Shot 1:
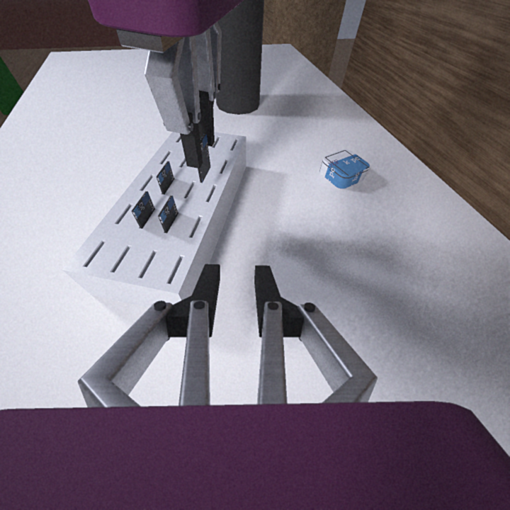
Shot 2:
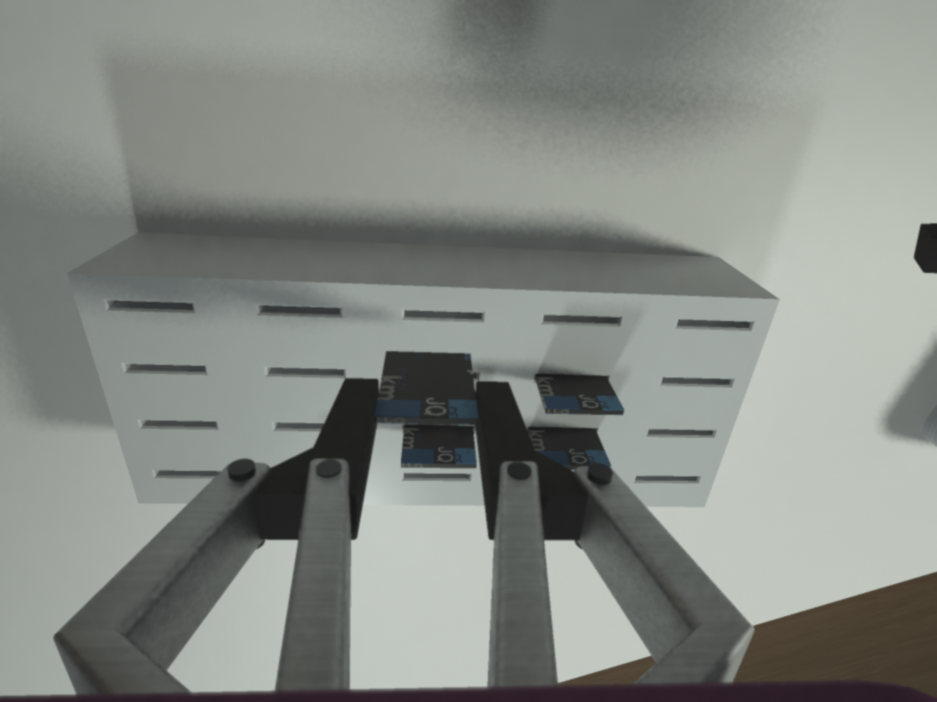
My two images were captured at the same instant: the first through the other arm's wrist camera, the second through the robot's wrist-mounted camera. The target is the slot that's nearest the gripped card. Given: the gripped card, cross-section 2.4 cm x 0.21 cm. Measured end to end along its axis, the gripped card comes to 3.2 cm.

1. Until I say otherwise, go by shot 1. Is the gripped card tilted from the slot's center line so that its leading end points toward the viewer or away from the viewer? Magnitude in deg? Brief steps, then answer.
If it were straight, the gripped card would be seen about 54° from end-on
It's seen about 54° from end-on
Its rear end leans 54 - 54 = 0°
Answer: 0°
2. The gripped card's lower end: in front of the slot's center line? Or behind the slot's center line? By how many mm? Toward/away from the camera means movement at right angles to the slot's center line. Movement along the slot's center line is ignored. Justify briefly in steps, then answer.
Shot 1: leading end at (205, 174), slot at (211, 193)
Shot 2: leading end at (428, 354), slot at (443, 315)
Let g be the gap along the axis, d the offset away from shot 1's camera, and s the offset to the right in shot 1
s ≈ -2.8 mm
In shot 1 it looks 16.4 mm out along the axis: 0.77 g + 0.64 d = 16.4
In shot 2 it looks -4.5 mm across the axis (right is positive): -0.94 d - 0.34 s = -4.5
Solving: g = 16.5 mm, d = 5.8 mm
Answer: 5.8 mm behind
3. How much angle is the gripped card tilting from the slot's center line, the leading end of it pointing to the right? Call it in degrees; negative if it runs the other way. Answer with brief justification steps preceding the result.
Leading end at (205, 174)
30 mm back along its center line: (200, 143)
If it were straight, that would be at (200, 143)
The difference has a component of 0.0 px to the left
At about 1.26 px/mm, that's 0.0 / 1.26 = 0.0 mm
Its rear end leans asin(0.0 / 30) = 0° that way
Answer: 0
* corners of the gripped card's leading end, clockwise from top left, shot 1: (208, 166), (210, 167), (202, 183), (200, 182)
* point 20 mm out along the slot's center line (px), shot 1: (208, 175)
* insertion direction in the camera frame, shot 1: [-0.04, 0.59, 0.81]
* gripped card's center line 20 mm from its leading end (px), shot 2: (427, 393)
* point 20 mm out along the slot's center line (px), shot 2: (444, 345)
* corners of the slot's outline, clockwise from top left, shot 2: (403, 310), (482, 313), (482, 320), (403, 318)
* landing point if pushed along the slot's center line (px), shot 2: (429, 329)
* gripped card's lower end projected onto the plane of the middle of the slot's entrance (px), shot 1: (207, 189)
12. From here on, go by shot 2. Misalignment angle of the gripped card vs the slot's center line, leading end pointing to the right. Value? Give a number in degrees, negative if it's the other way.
0
